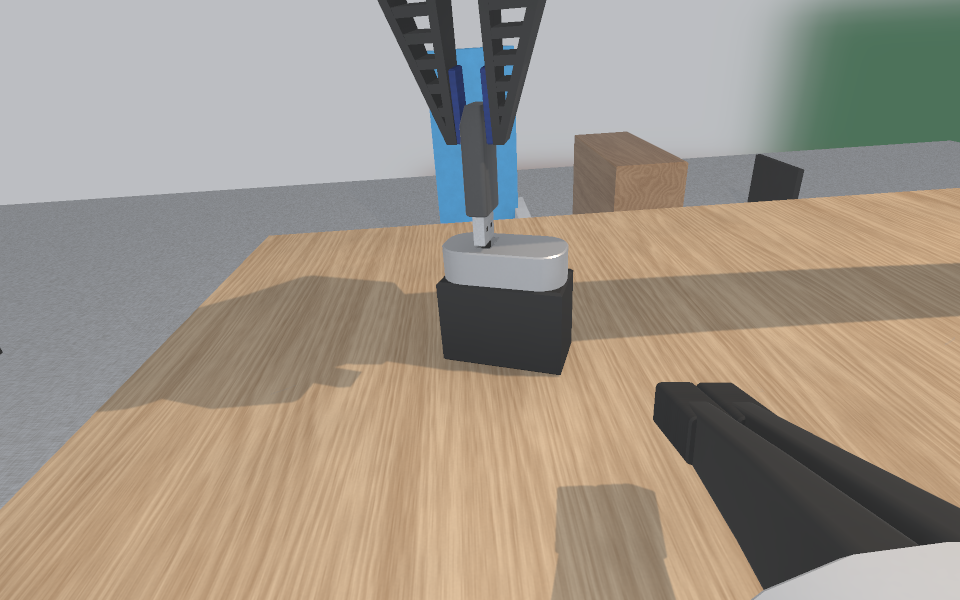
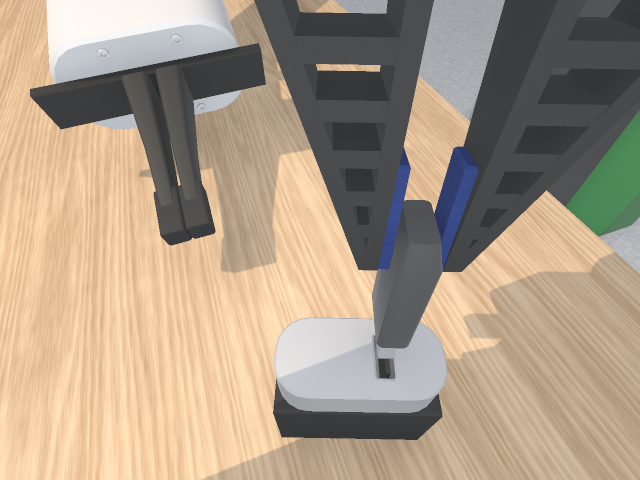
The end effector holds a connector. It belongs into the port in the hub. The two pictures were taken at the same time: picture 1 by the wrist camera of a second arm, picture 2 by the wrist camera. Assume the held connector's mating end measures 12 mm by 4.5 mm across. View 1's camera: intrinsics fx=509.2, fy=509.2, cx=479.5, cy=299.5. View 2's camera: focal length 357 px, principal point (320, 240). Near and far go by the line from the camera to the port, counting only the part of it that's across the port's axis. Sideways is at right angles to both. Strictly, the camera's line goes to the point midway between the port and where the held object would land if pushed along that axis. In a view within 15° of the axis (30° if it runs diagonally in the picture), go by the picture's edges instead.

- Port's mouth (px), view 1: (487, 242)
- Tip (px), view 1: (484, 240)
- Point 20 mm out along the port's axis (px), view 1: (484, 192)
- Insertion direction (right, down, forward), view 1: [0.06, 0.89, 0.45]
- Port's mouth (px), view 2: (384, 356)
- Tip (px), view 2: (383, 338)
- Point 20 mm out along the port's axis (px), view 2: (396, 324)
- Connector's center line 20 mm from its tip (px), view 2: (394, 303)
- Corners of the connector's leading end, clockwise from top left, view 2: (373, 319), (388, 320), (393, 359), (377, 358)
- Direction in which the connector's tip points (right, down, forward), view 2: [0.00, 0.65, 0.76]
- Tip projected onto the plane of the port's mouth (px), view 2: (382, 342)
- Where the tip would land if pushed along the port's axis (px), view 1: (484, 246)
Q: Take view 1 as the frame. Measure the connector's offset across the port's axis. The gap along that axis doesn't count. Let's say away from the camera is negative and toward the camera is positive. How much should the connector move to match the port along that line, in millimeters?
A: -4.1 mm
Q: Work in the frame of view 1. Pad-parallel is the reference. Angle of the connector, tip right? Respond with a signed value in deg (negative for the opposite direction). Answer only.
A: 0
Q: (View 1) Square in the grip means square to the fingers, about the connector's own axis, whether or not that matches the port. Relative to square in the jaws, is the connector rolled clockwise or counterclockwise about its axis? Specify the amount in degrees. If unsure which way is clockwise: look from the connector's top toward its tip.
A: 0°
